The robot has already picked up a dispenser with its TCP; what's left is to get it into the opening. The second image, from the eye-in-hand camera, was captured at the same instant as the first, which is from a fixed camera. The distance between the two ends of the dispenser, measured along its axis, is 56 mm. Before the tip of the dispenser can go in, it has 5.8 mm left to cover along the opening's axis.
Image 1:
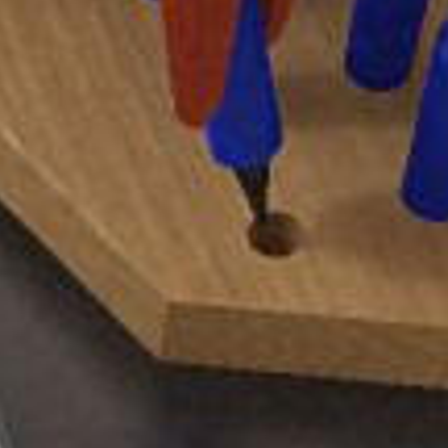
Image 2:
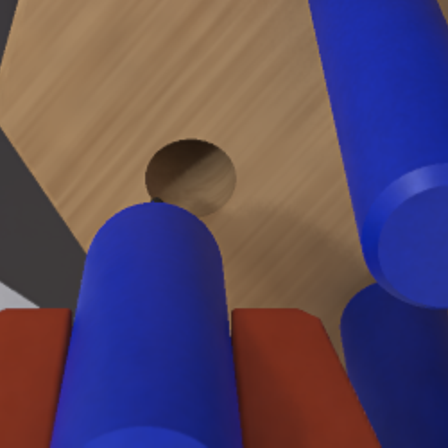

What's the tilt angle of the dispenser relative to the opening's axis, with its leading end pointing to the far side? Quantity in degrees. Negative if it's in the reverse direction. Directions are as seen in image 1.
-8
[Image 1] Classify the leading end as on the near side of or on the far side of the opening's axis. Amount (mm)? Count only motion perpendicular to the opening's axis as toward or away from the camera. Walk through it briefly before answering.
Image 1: leading end at [262, 223], opening at [275, 234]
Image 2: leading end at [156, 204], opening at [190, 179]
Let g be the gap along the axis, d the offset away from image 1's camera, and s the offset to the right in image 1
s ≈ -2.4 mm
In image 1 it looks 1.4 mm out along the axis: 0.61 g + 0.79 d = 1.4
In image 2 it looks 2.4 mm out along the axis: 0.57 g - 0.33 d + 0.75 s = 2.4
Solving: g = 5.8 mm, d = -2.7 mm
=> Near side, 2.7 mm
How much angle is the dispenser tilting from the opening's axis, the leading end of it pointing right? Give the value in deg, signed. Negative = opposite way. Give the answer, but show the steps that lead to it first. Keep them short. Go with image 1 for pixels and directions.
Leading end at [262, 223]
30 mm back along its center line: [234, 81]
If it were straight, that would be at [283, 103]
The difference has a component of 53.1 px left
At about 6.44 px/mm, that's 53.1 / 6.44 = 8.2 mm
Its rear end leans asin(8.2 / 30) = 16° that way, so its leading end points right
=> 16
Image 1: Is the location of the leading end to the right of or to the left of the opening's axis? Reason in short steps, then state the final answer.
Leading end at [262, 223], opening at [275, 234]
Gap along the axis ≈ 5.8 mm
Pushed straight in, it lands at [259, 245]
Its miss has a component of 14.6 px left
Scale that way ≈ 6.03 px/mm
Offset = 14.6 / 6.03 = 2.4 mm
=> Left
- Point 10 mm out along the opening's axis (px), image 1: [282, 196]
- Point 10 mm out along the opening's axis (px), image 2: [191, 241]
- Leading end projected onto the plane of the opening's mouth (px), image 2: [157, 169]
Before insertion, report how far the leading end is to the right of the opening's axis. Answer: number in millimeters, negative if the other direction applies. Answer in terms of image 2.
-3.5
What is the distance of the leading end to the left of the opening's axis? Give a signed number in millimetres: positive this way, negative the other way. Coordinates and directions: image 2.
3.5
